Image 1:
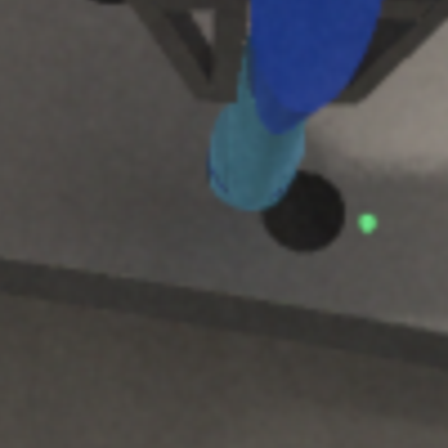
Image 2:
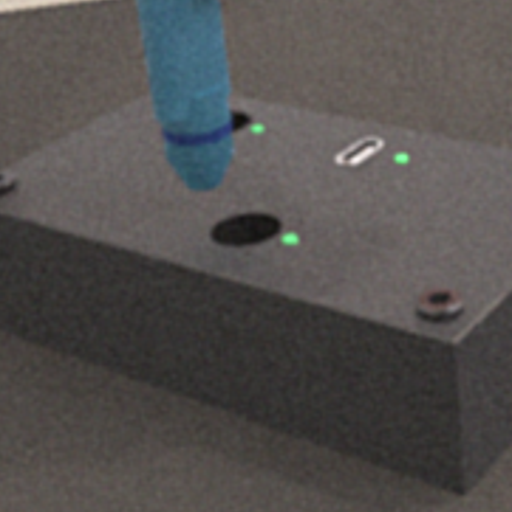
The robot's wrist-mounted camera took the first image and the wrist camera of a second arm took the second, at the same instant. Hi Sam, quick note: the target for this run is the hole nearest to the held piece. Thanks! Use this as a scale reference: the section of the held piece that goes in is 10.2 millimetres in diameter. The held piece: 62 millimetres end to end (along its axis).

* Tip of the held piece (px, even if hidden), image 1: [245, 180]
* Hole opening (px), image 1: [303, 211]
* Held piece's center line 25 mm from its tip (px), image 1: [268, 111]
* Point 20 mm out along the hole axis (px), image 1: [322, 162]
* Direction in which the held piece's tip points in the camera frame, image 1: [0.00, 0.02, 1.00]
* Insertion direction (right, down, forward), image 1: [0.04, 0.03, 1.00]
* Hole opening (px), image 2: [246, 229]
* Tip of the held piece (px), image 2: [204, 183]
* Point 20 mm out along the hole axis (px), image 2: [227, 105]
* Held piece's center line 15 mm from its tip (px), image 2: [191, 91]
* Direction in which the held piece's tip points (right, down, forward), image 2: [0.05, 0.86, 0.51]
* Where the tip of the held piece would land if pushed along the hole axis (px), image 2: [209, 216]
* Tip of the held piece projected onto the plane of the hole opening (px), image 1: [242, 194]
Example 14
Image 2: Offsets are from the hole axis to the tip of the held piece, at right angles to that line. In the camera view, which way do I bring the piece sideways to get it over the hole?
To the right
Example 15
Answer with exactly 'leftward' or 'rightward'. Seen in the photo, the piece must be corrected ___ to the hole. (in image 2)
rightward
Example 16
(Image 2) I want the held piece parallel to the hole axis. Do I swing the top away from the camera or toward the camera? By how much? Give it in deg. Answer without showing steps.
2° away
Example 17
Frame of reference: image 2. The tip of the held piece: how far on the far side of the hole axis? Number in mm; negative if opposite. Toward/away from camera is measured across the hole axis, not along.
6.1
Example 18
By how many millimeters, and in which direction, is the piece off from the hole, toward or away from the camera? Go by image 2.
6.1 mm away from the camera
